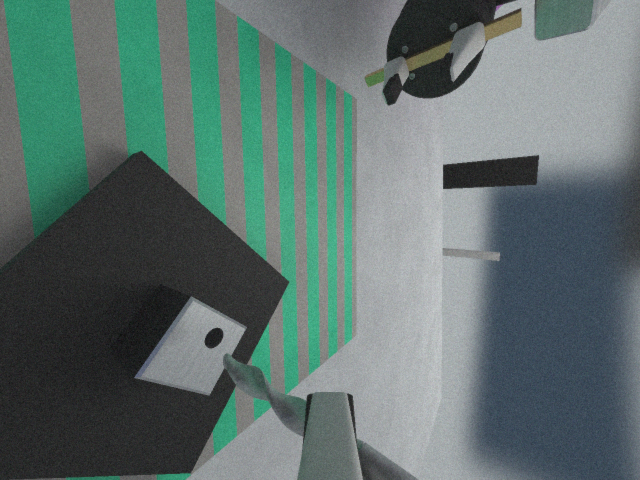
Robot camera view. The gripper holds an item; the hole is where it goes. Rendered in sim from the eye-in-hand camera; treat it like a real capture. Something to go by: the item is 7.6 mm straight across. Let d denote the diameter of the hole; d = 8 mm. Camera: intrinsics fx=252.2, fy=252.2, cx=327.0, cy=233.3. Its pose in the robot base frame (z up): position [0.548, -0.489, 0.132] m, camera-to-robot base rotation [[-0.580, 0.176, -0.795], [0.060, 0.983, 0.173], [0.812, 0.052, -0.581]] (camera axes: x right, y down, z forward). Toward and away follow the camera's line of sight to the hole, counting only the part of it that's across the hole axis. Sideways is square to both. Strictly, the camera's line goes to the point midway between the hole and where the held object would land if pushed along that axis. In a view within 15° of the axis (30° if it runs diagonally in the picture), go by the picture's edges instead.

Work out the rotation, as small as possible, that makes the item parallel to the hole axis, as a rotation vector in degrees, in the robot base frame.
[9, 2, 0]

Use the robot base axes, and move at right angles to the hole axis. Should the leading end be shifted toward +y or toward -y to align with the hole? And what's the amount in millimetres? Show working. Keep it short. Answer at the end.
Move toward the bottom of the picture ≈ -4.4 mm, along [0.79, 0.62, 0.00]
Move away from the viewer ≈ 4.7 mm, along [-0.62, 0.79, 0.00]
y: -4.4 × 0.62 + 4.7 × 0.79 = 1.0 mm
Answer: 1.0 mm +y

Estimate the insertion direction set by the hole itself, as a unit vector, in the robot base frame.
[0.00, 0.00, -1.00]

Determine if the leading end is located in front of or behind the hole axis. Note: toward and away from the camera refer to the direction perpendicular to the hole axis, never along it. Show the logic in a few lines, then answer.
Leading end at (227, 361), hole at (214, 337)
Gap along the axis ≈ 19.3 mm
Pushed straight in, it lands at (198, 344)
Its miss has a component of 9.7 px toward the viewer
Scale that way ≈ 2.08 px/mm
Offset = 9.7 / 2.08 = 4.7 mm
Answer: In front

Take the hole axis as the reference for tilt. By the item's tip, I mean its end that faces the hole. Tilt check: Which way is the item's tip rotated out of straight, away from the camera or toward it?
The tip is rotated 8° toward the camera.

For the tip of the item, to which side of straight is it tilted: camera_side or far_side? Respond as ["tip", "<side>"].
["tip", "camera_side"]

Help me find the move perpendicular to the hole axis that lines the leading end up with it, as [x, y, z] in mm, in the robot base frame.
[-6.4, 0.9, 0.0]

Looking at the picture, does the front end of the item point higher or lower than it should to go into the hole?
higher

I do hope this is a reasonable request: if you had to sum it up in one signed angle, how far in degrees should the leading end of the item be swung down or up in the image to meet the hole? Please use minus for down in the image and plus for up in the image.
-4°
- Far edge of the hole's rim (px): (221, 341)
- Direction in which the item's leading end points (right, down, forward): [-0.83, -0.20, 0.52]
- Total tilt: 9 degrees
